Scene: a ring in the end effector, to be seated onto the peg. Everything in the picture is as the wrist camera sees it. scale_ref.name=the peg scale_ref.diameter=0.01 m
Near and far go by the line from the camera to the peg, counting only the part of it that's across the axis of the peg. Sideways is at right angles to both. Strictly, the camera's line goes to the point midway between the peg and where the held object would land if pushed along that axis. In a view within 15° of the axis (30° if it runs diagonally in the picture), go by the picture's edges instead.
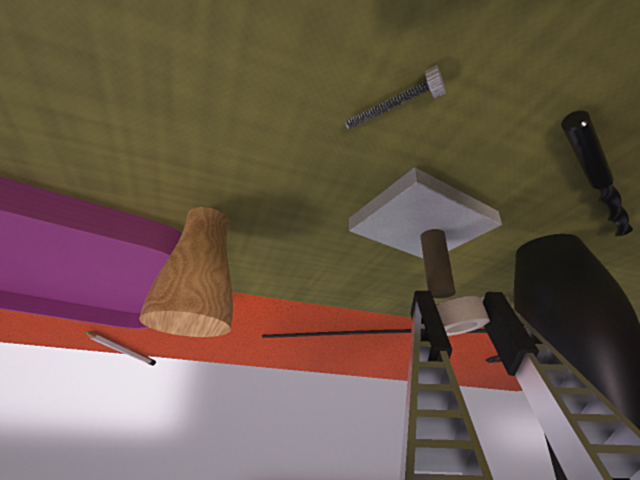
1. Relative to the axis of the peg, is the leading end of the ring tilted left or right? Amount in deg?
left, 9.6°
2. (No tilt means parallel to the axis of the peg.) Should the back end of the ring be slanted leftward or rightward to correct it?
It should be slanted leftward.
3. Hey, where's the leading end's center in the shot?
[453, 306]
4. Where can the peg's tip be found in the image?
[441, 293]
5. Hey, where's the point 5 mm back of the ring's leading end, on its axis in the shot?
[458, 318]
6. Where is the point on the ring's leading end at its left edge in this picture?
[427, 312]
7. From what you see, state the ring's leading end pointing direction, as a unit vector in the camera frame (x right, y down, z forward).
[-0.15, -0.86, 0.49]
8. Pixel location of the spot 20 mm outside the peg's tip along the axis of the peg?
[450, 346]
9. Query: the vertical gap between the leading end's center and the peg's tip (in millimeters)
5 mm
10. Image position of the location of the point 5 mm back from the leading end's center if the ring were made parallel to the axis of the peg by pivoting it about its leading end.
[455, 319]
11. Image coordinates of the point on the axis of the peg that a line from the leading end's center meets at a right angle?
[443, 306]
